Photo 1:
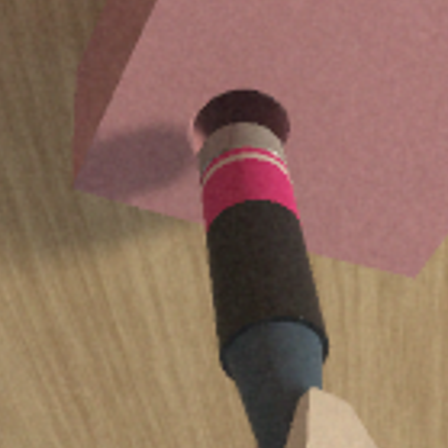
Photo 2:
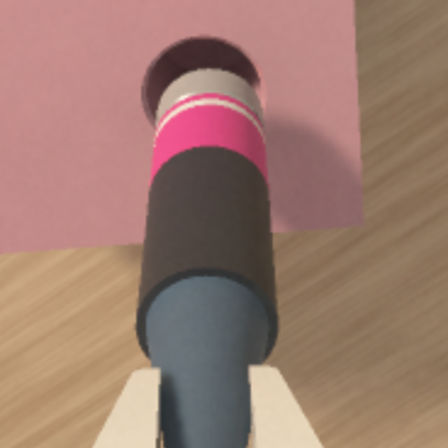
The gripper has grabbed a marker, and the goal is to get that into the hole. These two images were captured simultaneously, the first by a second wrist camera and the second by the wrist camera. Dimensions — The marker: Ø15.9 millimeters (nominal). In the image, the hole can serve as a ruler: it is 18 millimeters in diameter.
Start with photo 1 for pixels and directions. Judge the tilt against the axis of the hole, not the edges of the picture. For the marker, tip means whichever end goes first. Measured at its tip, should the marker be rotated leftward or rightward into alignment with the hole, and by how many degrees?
Leftward, 1.6°
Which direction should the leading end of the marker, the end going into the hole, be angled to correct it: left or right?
left
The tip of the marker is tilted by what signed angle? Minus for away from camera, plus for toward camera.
-2.2°
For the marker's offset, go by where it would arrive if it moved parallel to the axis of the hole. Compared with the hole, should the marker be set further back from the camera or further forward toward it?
Further forward
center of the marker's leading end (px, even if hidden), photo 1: (240,155)
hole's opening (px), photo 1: (239,131)
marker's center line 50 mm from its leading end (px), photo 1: (275,358)
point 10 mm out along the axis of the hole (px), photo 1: (246,163)
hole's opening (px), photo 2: (203,94)
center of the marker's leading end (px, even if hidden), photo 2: (210,113)
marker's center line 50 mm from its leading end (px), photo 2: (207,332)
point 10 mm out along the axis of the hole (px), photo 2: (203,123)
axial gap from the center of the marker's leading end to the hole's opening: 6.5 mm
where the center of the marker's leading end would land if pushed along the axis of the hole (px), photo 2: (210,95)
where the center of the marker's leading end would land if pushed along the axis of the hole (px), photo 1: (236,135)
